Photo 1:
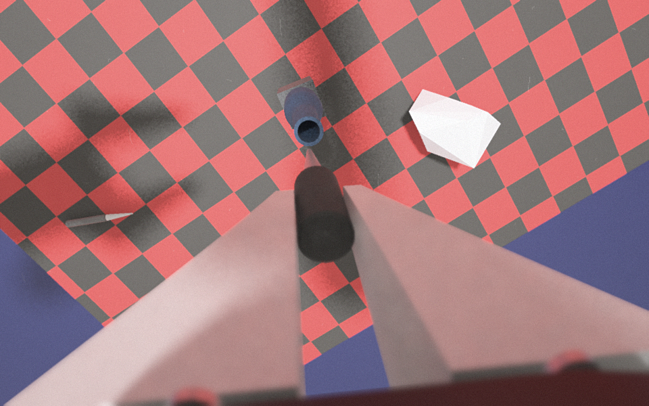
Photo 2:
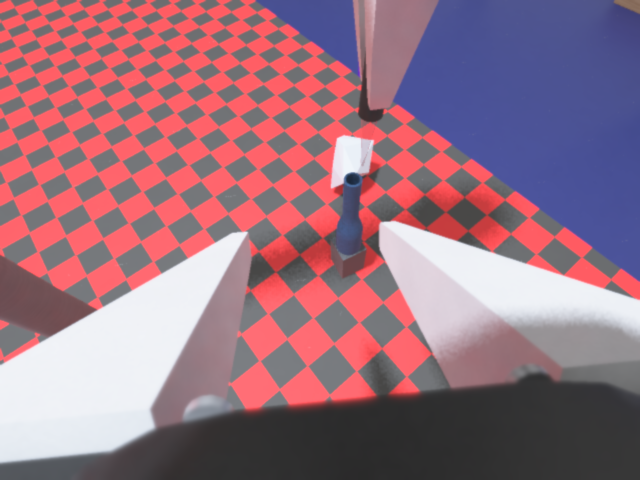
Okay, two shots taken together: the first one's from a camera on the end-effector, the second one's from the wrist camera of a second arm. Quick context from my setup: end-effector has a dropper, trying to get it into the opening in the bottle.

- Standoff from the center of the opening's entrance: 17.1 mm
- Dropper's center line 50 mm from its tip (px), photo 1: [316, 187]
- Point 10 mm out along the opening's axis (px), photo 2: [353, 171]
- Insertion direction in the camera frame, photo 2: [0.04, 0.48, 0.88]
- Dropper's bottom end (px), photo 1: [309, 150]
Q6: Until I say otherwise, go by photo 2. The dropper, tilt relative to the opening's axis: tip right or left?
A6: Left
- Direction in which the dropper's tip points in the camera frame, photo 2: [-0.01, 0.48, 0.88]
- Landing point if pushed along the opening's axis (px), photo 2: [360, 179]
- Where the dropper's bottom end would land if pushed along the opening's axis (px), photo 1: [307, 143]
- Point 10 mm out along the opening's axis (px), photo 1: [309, 135]
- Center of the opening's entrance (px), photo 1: [308, 131]
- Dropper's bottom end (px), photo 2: [362, 165]
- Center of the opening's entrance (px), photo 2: [352, 179]
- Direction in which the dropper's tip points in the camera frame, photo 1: [-0.09, -0.38, 0.92]
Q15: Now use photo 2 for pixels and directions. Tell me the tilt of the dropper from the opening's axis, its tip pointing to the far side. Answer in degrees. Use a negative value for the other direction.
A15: -1
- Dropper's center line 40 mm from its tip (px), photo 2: [368, 124]
